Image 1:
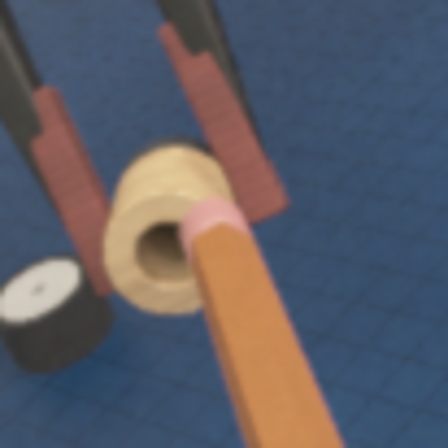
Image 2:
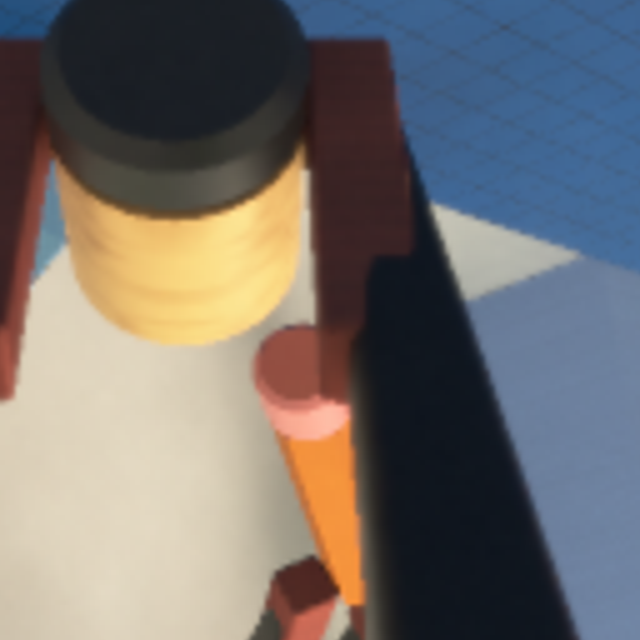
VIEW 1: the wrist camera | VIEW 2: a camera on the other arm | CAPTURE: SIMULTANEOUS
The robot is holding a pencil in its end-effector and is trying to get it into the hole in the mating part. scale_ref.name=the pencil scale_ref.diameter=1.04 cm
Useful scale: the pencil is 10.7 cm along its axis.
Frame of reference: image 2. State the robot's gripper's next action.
Tilt the pencil's tail end 8° left and 4° toward the camera, pivoting on its leading end. Shift the pencil 11.8 mm left and 6.0 mm away from the camera. Then slide it straight in.
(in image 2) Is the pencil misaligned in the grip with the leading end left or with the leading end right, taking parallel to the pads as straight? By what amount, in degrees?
Left, 15°
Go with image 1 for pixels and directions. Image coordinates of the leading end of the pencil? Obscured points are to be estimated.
[211, 226]
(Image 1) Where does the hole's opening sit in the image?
[169, 254]
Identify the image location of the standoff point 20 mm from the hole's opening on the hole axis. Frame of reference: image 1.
[163, 303]
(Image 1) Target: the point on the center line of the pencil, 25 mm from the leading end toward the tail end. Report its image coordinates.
[235, 290]
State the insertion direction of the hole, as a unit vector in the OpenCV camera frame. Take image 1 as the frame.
[-0.14, -0.50, 0.85]
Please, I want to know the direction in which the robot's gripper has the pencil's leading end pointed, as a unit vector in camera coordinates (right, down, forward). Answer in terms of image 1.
[-0.29, -0.49, 0.82]
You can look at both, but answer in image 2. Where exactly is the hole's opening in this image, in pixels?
[184, 245]
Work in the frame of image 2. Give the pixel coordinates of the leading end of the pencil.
[299, 363]
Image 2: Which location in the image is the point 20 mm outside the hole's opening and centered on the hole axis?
[190, 338]
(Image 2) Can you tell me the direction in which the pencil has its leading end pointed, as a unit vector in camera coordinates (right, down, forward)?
[-0.10, -0.56, -0.82]
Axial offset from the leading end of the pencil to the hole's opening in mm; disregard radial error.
14.3 mm
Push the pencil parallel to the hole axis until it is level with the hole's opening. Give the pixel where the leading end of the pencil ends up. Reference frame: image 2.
[303, 298]
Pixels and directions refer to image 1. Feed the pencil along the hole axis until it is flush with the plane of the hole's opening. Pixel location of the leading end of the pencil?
[214, 195]
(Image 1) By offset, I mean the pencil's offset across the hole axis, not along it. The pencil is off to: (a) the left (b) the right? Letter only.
b
